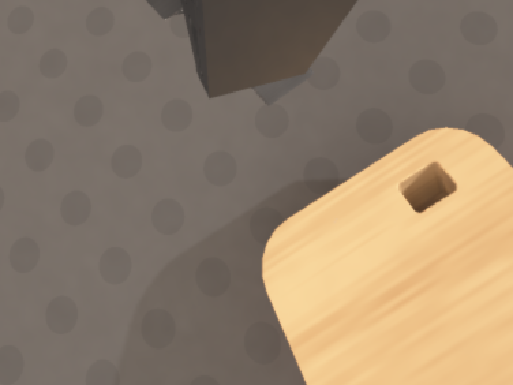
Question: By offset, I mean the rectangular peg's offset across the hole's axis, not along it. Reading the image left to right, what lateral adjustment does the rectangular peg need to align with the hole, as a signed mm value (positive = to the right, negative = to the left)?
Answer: +12.2 mm
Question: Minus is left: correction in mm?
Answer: 12.2 mm
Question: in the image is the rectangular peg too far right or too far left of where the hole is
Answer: too far left
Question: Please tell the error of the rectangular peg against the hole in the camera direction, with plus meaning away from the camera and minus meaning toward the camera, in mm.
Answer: +5.2 mm
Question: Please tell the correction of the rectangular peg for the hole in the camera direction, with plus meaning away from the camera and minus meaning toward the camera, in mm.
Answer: -5.2 mm
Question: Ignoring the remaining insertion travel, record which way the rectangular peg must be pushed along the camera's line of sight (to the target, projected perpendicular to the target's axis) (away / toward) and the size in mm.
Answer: Toward, 5.2 mm
